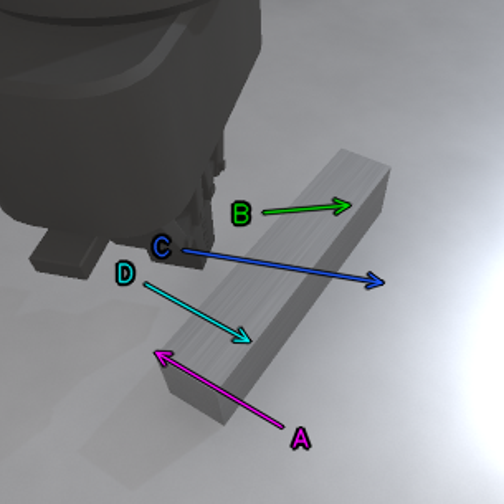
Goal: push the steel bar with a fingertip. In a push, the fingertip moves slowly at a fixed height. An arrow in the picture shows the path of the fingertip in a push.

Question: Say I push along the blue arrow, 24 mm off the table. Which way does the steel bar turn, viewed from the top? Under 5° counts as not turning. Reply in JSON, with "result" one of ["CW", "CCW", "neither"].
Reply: {"result": "CCW"}

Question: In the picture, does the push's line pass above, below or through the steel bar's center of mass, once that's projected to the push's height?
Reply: Below it

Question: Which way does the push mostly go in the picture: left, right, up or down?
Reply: right

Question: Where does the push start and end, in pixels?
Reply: From [183, 250] to [381, 282]
